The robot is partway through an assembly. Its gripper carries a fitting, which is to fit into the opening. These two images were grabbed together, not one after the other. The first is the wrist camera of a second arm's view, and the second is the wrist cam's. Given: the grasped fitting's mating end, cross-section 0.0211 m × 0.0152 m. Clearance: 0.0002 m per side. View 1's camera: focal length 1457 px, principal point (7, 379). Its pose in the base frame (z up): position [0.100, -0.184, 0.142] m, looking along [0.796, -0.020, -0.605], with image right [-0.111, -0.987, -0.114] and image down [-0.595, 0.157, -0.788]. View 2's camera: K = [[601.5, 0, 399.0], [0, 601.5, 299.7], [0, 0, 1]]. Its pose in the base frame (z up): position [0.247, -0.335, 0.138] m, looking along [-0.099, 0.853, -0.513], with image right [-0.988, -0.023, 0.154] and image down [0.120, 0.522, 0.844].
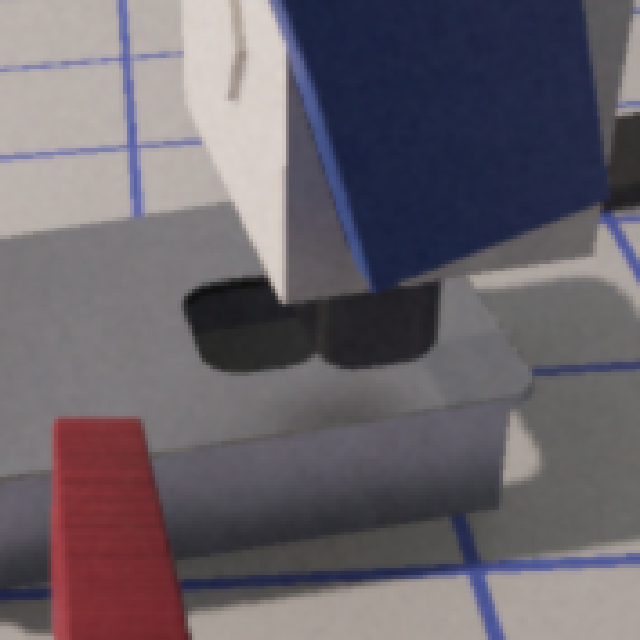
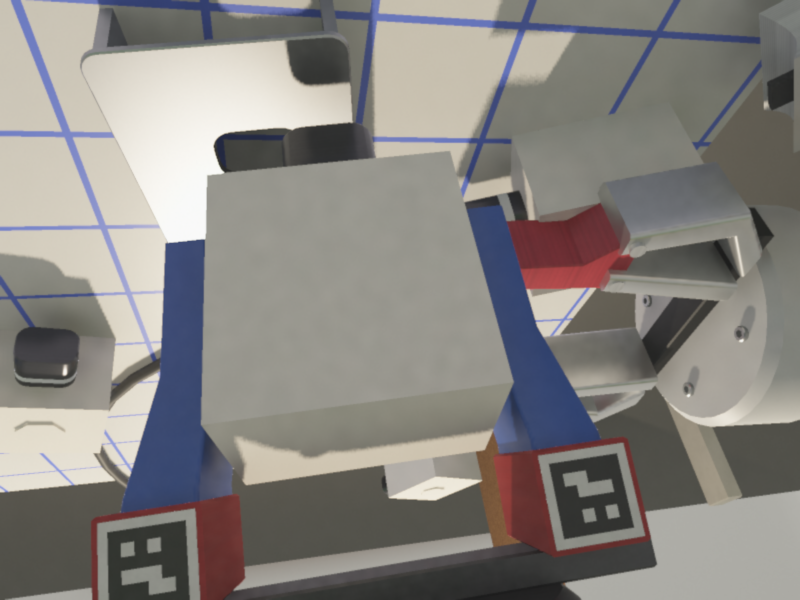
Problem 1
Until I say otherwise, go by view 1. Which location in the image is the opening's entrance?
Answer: (249, 322)

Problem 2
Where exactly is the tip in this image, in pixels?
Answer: (360, 319)

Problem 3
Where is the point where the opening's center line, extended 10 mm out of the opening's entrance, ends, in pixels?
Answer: (248, 262)

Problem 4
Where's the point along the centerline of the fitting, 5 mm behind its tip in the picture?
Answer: (361, 286)

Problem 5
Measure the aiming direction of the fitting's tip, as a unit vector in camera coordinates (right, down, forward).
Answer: [0.11, 0.79, 0.60]

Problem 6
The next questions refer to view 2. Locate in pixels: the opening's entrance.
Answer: (260, 154)

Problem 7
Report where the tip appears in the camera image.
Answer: (328, 148)

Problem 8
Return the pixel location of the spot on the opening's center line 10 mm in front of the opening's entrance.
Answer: (262, 183)

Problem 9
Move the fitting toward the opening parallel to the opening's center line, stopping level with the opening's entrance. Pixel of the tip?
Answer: (324, 117)

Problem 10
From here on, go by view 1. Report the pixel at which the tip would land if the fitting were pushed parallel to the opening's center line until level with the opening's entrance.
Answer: (357, 384)

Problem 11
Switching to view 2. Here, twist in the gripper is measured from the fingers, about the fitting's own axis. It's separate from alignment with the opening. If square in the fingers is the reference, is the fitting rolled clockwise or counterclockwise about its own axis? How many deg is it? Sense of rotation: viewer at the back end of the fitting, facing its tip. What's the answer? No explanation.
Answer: 0°

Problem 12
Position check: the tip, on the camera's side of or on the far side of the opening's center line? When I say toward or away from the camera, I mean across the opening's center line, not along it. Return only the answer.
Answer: camera's side

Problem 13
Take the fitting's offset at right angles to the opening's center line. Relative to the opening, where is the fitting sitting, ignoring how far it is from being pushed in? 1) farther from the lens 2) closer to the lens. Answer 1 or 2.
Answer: 2

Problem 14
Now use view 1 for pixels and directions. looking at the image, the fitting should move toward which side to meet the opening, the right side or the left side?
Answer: the left side

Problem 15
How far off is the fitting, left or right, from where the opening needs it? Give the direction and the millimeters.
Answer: 14.4 mm right

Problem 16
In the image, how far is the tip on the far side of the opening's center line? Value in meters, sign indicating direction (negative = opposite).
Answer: -0.0138

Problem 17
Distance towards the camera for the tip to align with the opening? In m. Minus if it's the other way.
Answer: -0.0138
